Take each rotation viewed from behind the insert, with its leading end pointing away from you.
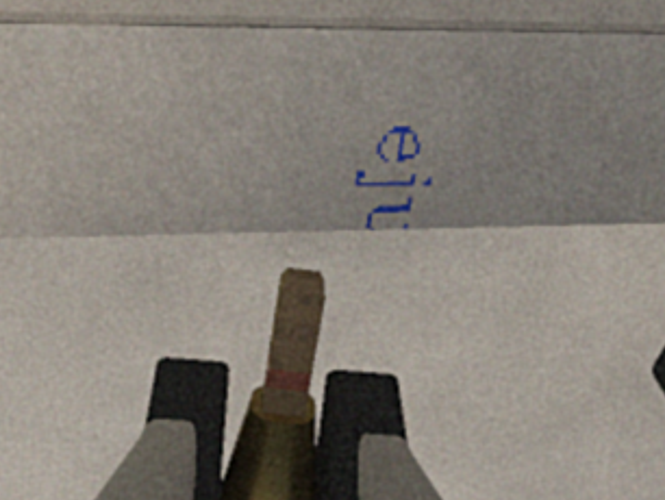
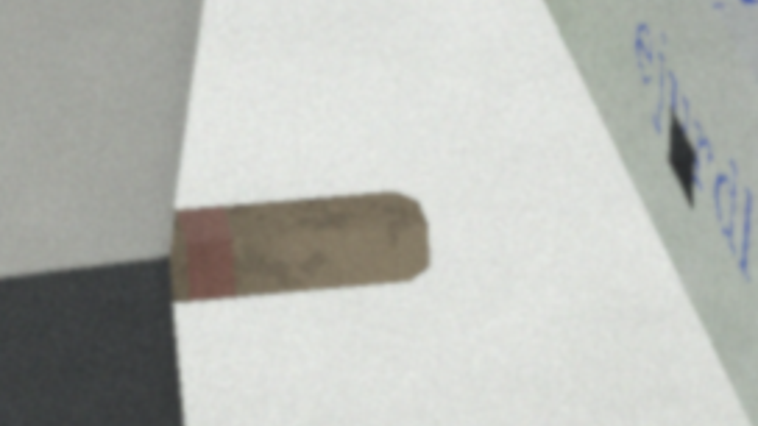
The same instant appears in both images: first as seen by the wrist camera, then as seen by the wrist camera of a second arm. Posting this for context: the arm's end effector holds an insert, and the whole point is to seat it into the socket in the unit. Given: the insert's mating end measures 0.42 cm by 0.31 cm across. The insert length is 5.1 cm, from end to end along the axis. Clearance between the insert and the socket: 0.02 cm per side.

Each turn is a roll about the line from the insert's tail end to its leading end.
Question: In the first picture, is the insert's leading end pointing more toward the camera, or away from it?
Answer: Toward
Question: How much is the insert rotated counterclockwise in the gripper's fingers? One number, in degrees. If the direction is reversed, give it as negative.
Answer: 0.0
